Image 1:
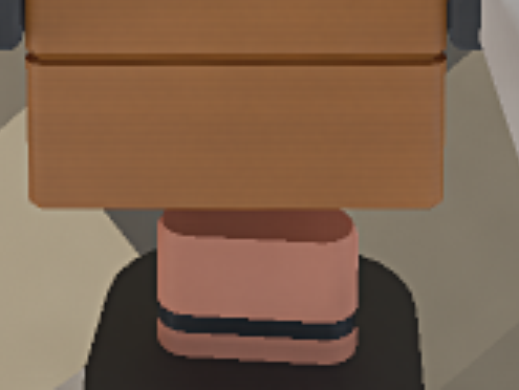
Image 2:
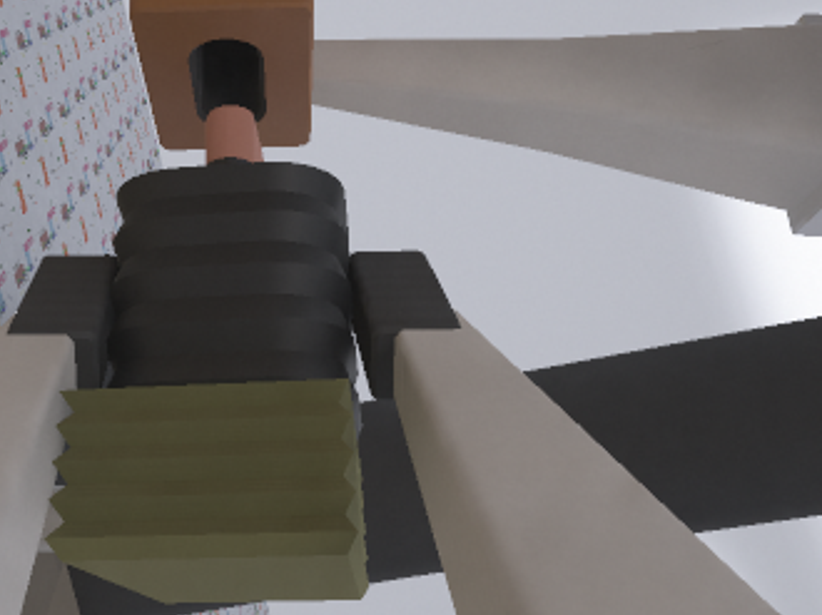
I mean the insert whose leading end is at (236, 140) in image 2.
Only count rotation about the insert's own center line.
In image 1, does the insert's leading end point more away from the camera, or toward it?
toward

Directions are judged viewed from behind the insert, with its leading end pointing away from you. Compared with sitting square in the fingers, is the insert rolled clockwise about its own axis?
no

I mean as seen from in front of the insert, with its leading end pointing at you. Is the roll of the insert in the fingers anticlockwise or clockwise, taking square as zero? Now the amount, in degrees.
8 degrees clockwise
